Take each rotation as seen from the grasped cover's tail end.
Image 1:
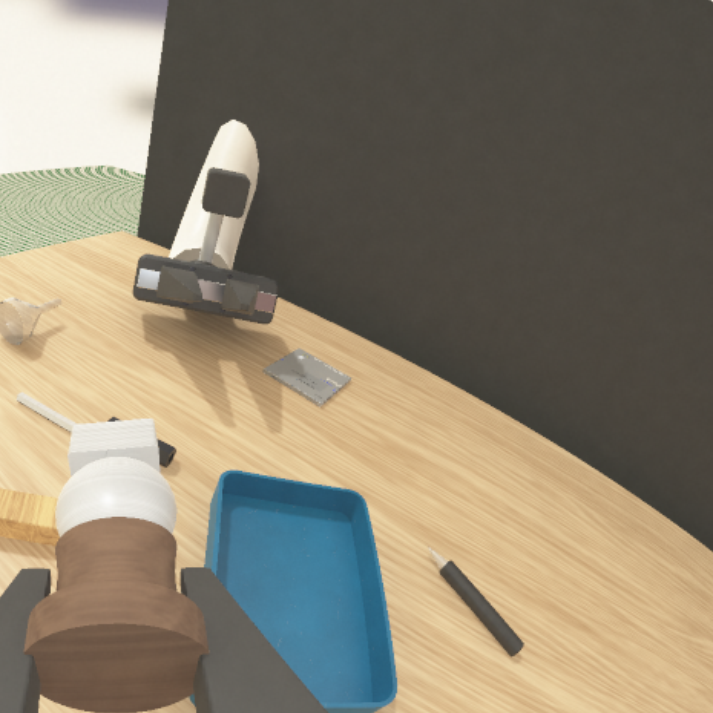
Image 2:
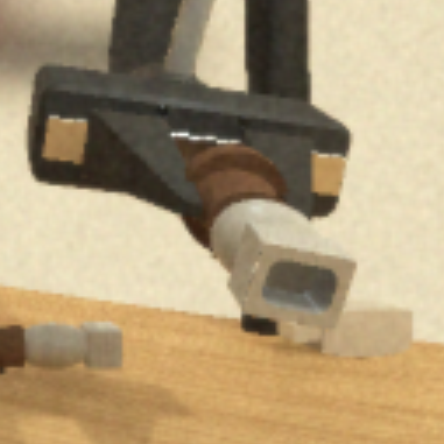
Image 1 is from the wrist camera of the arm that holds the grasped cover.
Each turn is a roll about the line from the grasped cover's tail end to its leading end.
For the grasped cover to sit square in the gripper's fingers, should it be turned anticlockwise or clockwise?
clockwise
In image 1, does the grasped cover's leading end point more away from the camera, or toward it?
away
